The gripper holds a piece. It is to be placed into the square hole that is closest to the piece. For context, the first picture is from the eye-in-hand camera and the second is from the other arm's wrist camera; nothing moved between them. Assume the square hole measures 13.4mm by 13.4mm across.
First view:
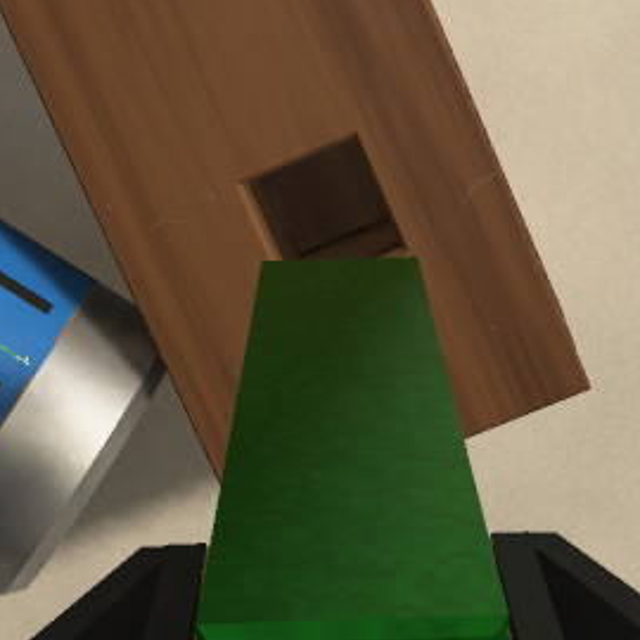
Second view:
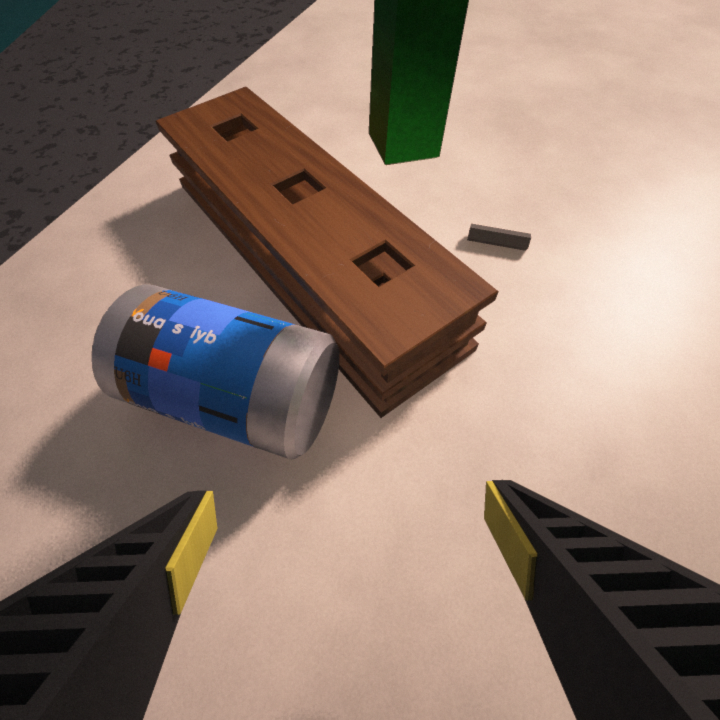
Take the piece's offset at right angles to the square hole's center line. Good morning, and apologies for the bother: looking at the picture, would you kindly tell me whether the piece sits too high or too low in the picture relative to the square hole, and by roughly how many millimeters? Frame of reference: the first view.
Too low, by 1.4 mm

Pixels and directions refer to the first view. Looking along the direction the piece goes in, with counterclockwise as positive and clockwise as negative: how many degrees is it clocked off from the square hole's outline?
-21.8°

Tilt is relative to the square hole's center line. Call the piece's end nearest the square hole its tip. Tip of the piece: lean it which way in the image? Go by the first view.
Right

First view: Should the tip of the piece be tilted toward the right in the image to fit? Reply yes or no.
yes

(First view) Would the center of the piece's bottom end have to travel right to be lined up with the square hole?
no

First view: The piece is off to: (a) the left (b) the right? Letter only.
b
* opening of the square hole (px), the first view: (321, 217)
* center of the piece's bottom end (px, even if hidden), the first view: (341, 332)
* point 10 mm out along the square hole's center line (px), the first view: (317, 238)
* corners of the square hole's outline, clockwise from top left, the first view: (241, 185), (353, 138), (401, 248), (290, 294)
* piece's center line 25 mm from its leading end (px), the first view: (345, 432)
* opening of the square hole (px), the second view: (381, 262)
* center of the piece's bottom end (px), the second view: (402, 147)
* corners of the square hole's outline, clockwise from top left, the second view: (351, 260), (385, 241), (412, 265), (378, 285)
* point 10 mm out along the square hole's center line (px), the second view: (382, 237)
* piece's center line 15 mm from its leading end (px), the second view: (410, 78)
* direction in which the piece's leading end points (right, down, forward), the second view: [-0.01, 0.56, 0.83]
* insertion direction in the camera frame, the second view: [0.03, 0.53, 0.85]
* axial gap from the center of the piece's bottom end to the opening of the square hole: 38.2 mm
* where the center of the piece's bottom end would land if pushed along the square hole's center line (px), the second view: (394, 263)
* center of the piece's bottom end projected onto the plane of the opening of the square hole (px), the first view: (354, 229)

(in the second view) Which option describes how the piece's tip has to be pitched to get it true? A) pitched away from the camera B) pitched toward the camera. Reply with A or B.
A

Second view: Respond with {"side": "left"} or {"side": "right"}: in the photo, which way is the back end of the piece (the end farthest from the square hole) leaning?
{"side": "right"}
